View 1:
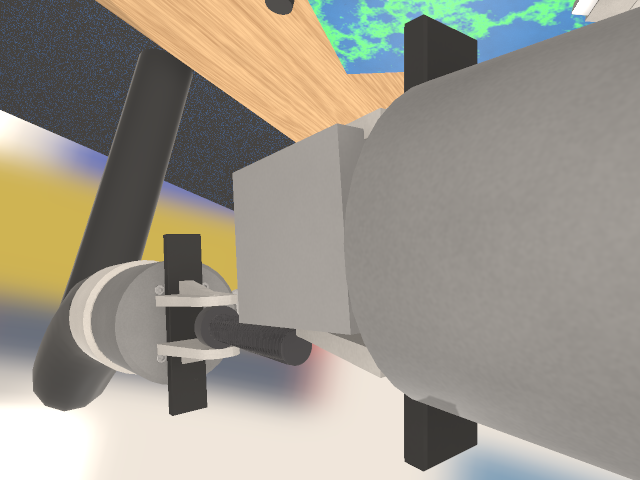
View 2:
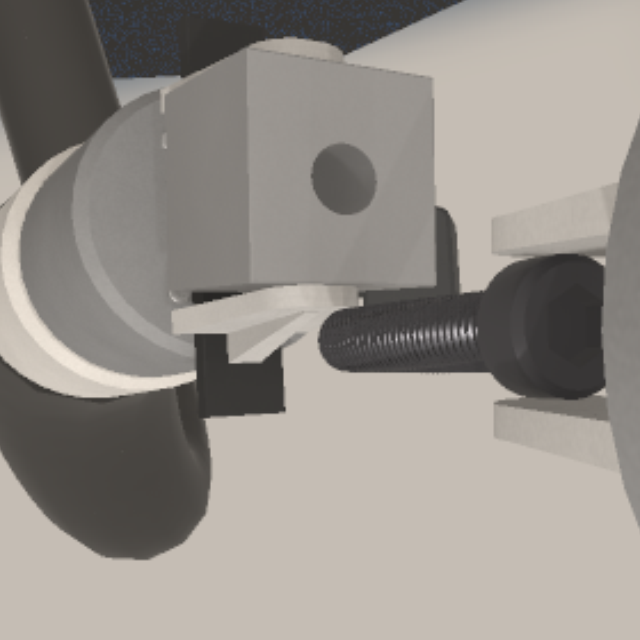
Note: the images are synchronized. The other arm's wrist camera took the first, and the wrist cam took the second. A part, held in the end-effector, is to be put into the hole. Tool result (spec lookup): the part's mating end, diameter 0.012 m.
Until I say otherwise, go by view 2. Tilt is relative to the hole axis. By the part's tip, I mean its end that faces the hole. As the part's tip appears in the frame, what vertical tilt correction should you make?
Tip tilted up
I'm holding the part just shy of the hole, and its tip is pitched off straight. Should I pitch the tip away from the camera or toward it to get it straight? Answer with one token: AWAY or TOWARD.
TOWARD
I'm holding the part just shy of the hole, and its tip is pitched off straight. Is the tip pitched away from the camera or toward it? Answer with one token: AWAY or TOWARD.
AWAY
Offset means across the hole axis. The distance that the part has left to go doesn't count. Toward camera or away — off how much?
6.9 mm toward the camera.
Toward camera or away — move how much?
6.9 mm away from the camera.
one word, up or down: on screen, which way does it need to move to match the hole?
up
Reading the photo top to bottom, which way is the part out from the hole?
Toward the bottom
